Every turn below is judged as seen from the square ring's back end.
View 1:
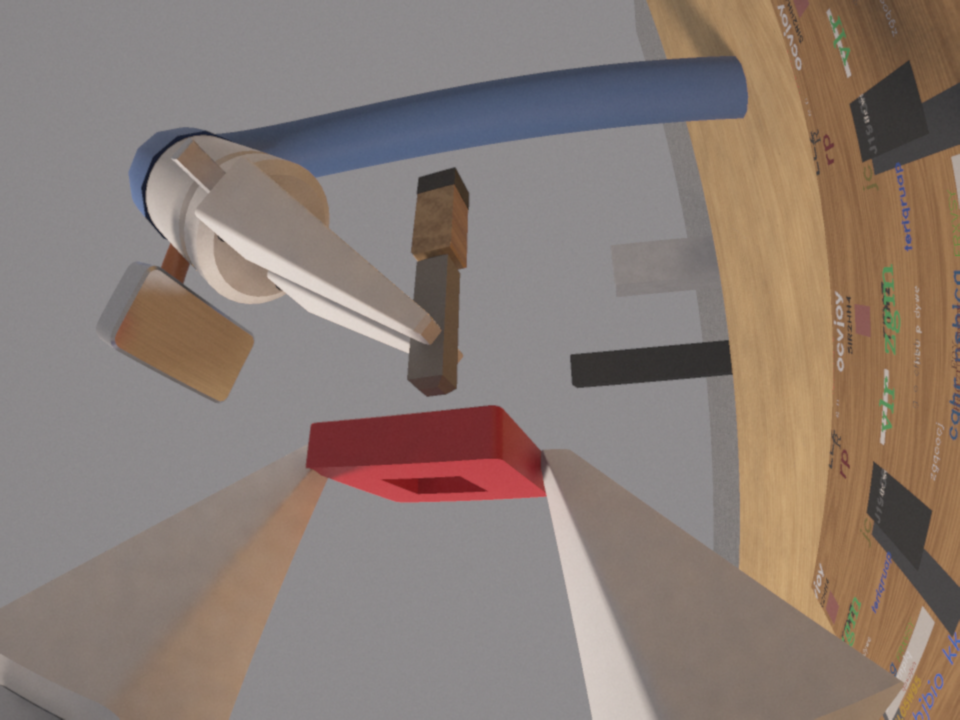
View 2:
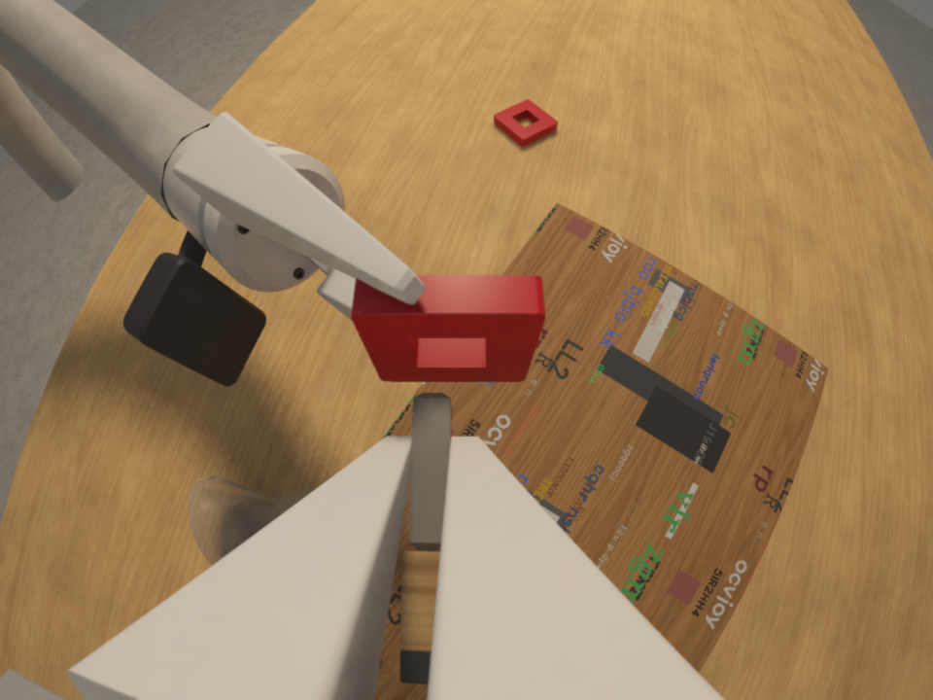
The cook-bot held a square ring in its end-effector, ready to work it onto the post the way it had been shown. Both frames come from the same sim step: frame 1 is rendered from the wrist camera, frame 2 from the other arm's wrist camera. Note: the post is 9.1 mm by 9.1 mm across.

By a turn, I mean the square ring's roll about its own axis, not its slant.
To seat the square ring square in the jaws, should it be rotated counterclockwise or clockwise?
Clockwise
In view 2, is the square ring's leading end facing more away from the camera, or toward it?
Toward
